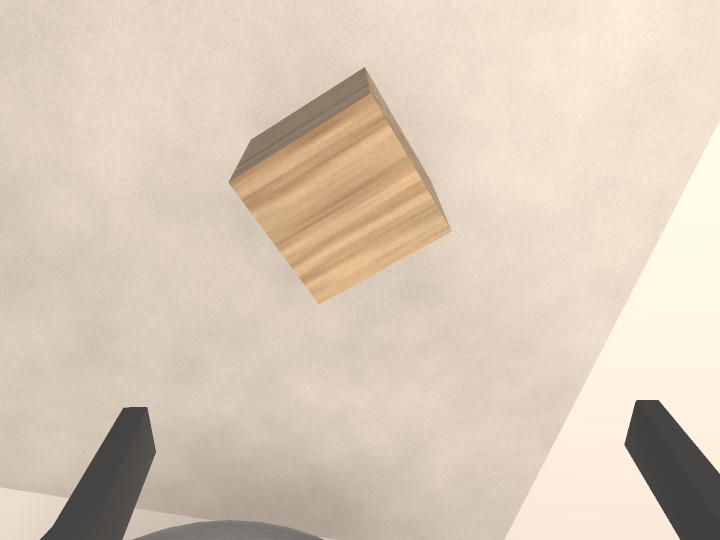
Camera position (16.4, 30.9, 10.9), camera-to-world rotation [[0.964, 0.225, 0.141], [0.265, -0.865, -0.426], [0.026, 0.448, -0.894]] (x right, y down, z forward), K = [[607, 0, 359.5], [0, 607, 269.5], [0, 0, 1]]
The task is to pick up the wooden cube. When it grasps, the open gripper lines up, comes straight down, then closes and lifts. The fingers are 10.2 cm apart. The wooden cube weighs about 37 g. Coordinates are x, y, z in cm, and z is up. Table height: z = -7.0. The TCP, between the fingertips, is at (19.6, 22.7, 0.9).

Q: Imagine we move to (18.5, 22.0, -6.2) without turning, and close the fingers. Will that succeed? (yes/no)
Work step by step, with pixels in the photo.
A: Open fingertips: (175, 286) and (494, 283)
Their height above the table: 0.8 cm
Way in: clear.
Between the pads: nothing. They close 0.5 cm to the side of it.
Answer: no
